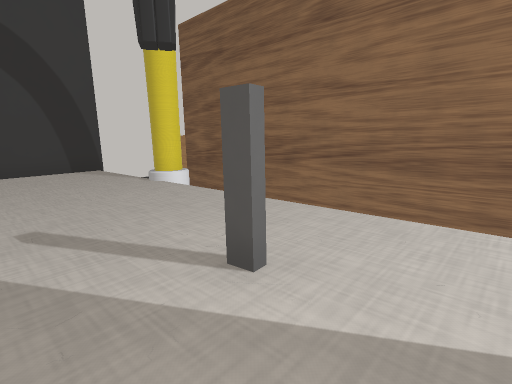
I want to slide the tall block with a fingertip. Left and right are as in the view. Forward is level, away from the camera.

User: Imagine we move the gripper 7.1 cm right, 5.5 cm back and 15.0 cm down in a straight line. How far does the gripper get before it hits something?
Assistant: About 7.6 cm
